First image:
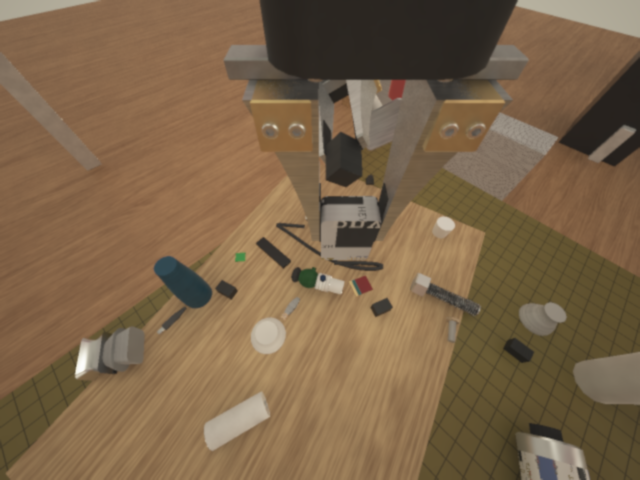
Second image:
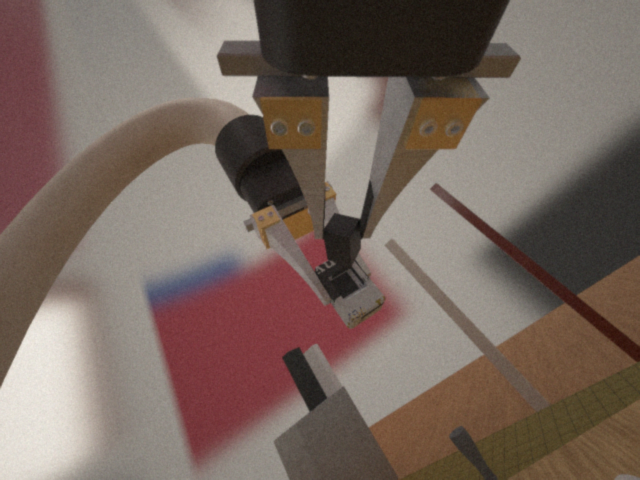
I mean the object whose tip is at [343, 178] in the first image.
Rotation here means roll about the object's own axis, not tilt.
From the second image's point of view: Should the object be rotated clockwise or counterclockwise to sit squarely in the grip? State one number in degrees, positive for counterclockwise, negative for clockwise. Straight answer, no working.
28
